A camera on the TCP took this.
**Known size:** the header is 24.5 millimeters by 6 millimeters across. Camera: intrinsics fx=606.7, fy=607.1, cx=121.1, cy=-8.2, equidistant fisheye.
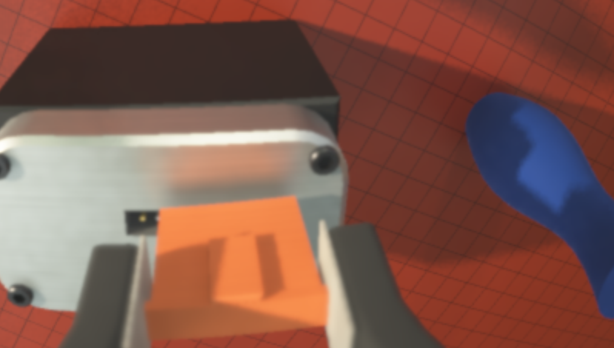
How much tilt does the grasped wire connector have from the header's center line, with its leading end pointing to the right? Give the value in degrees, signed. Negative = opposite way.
-1
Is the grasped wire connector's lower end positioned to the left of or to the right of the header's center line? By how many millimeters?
7 mm right
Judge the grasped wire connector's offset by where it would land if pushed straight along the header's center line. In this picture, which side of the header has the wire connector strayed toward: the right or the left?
It has strayed toward the right.
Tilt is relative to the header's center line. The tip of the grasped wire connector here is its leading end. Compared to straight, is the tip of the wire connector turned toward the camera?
No
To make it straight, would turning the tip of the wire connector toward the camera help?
Yes
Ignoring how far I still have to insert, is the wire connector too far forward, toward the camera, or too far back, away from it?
It's too far forward.
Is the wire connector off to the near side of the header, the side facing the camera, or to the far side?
near
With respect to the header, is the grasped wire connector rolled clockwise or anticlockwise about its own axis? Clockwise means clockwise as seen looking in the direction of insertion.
anticlockwise
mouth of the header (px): (189, 222)
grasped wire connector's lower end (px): (228, 215)
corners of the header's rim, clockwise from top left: (123, 210), (255, 207), (254, 233), (126, 235)
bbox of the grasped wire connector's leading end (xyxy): [160, 195, 295, 233]
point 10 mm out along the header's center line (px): (188, 254)
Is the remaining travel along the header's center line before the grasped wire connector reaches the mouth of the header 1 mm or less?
no
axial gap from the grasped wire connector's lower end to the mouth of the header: 4 mm
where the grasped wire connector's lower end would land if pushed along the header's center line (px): (227, 203)
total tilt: 2°
